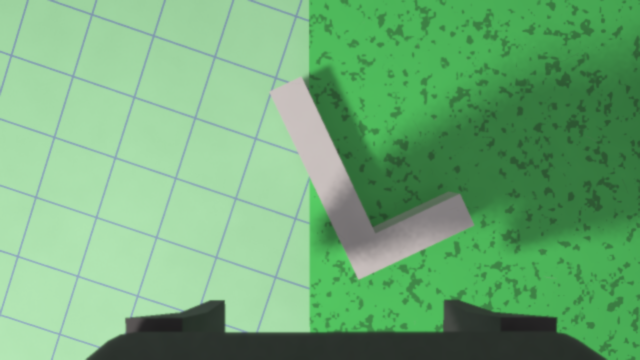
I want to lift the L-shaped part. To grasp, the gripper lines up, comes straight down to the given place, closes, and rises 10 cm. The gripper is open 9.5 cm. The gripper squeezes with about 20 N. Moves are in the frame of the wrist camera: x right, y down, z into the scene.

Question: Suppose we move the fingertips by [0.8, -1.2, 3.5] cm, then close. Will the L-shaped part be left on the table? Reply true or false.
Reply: true
